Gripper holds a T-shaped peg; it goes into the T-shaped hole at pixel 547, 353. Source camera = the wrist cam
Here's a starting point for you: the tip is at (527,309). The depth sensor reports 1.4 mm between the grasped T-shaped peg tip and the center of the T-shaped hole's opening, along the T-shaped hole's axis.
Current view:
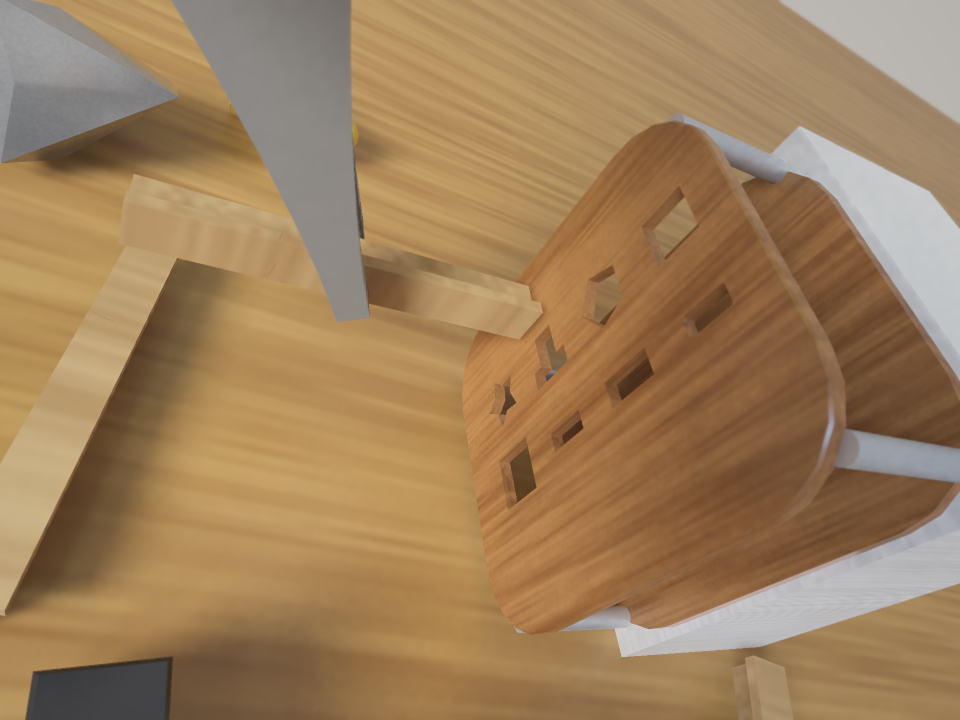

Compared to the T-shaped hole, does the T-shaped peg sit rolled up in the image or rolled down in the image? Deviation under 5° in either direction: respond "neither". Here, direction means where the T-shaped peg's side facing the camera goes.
neither

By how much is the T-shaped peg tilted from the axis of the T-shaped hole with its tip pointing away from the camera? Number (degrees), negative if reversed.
-1

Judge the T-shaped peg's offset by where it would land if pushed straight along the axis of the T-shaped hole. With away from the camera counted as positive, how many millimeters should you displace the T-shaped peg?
-10.1 mm

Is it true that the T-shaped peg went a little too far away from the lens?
Yes
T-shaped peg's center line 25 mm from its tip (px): (428,282)
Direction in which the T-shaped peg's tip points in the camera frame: [0.88, 0.19, 0.44]
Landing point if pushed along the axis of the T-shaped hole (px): (532,310)
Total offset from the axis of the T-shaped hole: 13.4 mm
